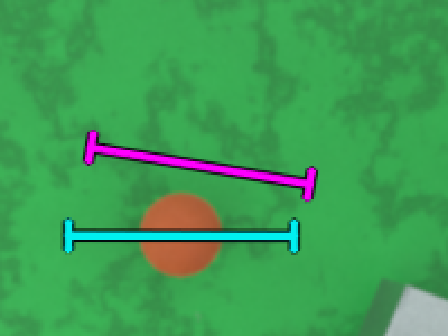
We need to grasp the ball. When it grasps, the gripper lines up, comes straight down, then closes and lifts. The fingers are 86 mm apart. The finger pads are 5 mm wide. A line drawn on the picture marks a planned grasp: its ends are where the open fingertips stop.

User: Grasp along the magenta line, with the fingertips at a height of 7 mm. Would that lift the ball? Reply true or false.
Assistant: false
